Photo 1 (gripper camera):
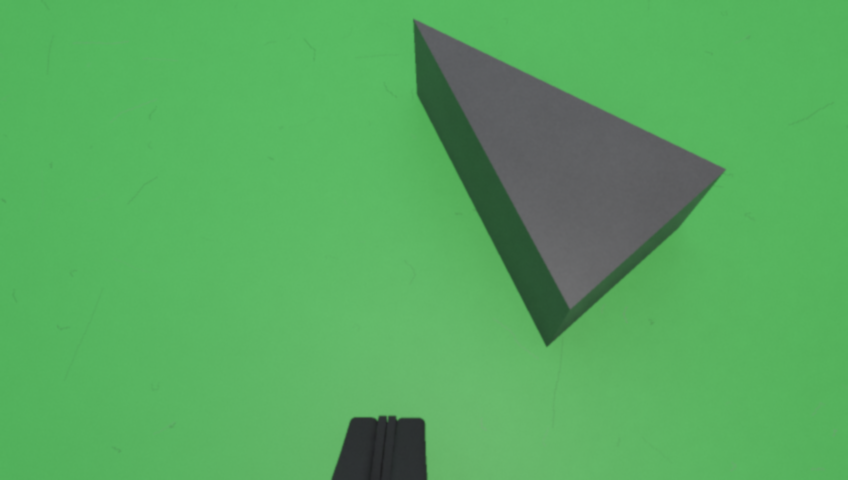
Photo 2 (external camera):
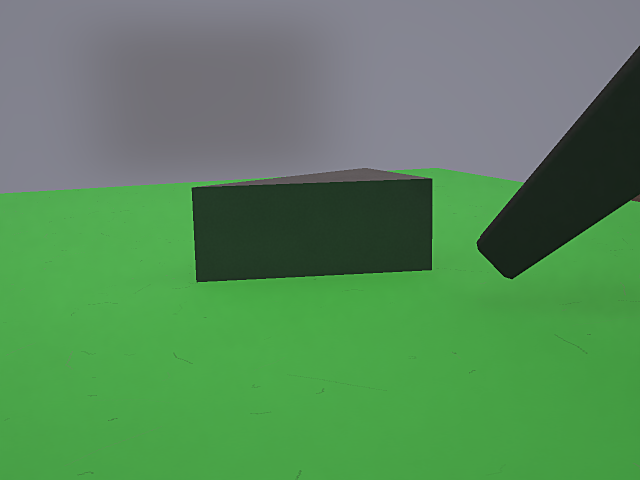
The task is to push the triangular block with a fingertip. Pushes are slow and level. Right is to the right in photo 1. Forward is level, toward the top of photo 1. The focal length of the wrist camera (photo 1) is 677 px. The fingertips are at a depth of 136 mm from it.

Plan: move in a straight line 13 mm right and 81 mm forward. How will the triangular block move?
It slides, and turns clockwise by about 15° (seen from above).

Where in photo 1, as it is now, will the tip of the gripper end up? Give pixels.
(447, 101)

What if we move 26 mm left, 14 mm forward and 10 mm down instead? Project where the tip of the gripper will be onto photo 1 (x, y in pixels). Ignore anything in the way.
(276, 383)
